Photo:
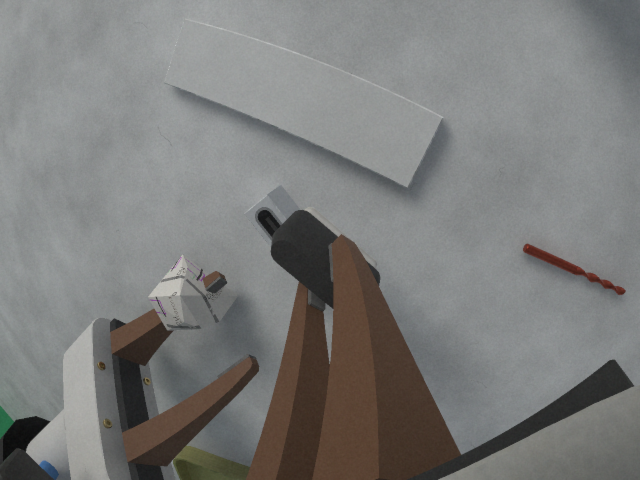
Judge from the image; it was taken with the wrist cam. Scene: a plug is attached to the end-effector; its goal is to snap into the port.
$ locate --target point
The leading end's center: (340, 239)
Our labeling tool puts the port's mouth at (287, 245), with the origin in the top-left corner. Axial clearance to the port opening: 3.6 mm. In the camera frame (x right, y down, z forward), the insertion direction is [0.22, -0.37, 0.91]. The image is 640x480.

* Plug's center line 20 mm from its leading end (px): (329, 262)
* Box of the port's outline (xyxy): [255, 207, 319, 282]
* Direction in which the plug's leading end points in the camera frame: [0.22, -0.37, 0.90]
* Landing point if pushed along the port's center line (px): (342, 235)

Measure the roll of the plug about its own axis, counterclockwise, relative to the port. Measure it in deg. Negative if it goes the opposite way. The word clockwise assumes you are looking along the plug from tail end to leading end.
13

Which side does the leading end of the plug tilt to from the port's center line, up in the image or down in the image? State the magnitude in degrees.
0°

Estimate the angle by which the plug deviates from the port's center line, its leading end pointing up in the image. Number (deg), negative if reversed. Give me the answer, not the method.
0

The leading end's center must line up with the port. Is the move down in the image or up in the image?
Down

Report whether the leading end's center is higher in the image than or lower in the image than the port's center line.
Higher
